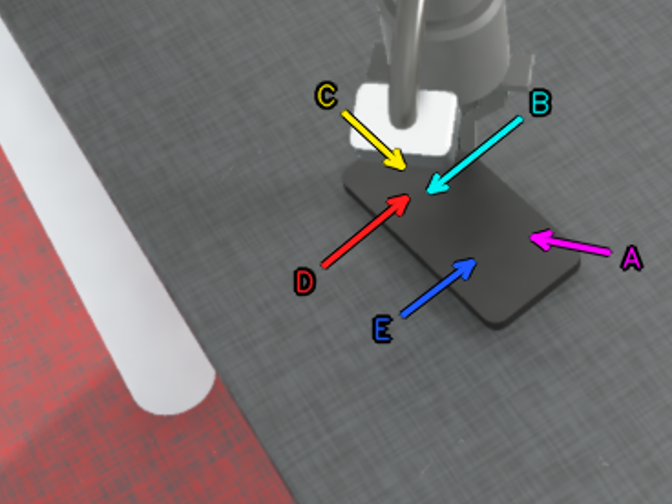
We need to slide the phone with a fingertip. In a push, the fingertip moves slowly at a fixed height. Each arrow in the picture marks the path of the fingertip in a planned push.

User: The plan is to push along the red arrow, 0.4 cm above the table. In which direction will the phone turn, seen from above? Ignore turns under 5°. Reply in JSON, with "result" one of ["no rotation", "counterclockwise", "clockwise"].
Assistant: {"result": "clockwise"}

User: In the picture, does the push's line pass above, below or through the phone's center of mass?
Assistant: Above it

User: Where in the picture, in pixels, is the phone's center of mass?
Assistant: [459, 218]

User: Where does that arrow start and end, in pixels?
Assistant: From [324, 265] to [405, 198]
